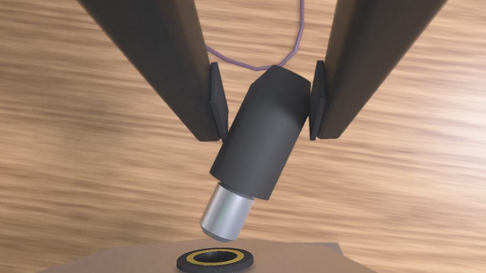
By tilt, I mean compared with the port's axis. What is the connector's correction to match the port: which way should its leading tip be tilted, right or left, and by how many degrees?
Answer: Right, 26 degrees
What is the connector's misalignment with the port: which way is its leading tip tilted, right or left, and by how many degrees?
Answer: Left, 26 degrees
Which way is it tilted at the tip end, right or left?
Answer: left
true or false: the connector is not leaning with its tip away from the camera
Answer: false
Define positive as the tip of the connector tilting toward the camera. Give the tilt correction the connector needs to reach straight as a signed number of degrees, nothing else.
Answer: 4
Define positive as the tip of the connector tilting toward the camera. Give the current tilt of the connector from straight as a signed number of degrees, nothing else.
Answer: -4
